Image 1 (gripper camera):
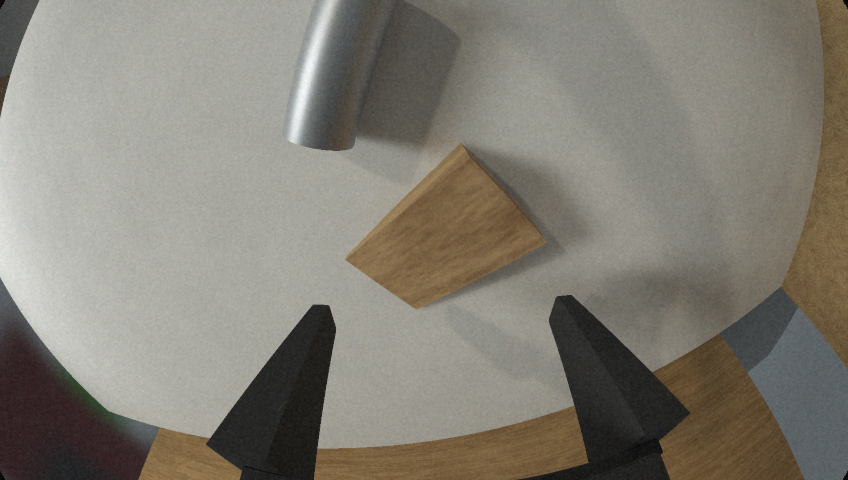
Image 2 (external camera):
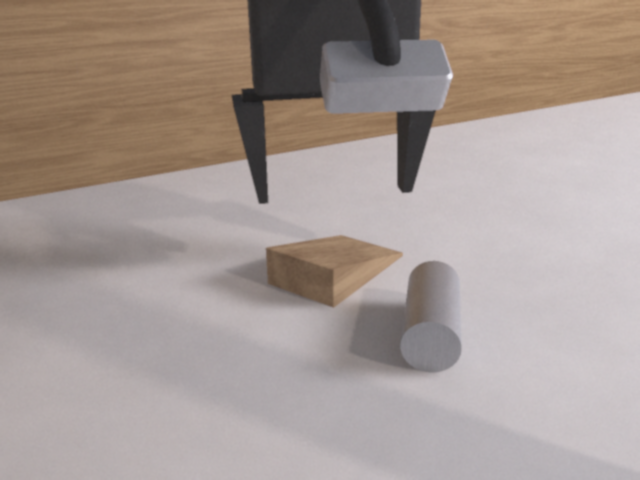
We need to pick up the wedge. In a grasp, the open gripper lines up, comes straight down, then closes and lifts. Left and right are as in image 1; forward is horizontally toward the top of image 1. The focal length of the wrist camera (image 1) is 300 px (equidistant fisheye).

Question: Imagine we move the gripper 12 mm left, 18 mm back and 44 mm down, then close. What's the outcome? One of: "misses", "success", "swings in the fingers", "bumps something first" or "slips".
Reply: slips

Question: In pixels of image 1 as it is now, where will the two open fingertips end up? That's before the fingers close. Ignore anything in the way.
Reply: [335, 283] and [499, 279]
